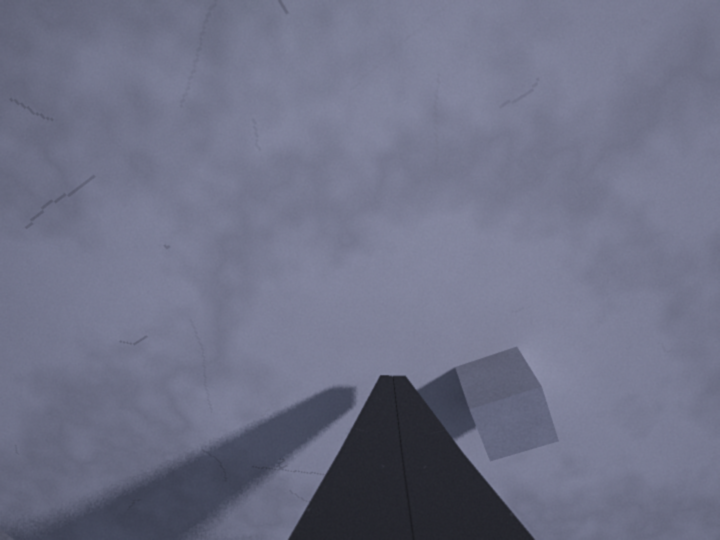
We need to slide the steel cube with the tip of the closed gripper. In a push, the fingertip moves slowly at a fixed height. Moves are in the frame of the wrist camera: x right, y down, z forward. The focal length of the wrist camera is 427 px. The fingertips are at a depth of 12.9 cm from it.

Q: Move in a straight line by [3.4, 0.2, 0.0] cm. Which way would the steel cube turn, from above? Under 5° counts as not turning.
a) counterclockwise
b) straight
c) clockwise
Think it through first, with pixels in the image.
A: The push goes from [392, 384] to [503, 390].
In the image, it goes mostly right.
The center of mass is at [504, 401].
The push's line passes above the center of mass.
Pushing right, above the center of mass, turns it clockwise.
Answer: c

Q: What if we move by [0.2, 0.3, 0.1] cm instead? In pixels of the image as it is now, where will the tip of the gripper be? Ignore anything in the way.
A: [397, 394]
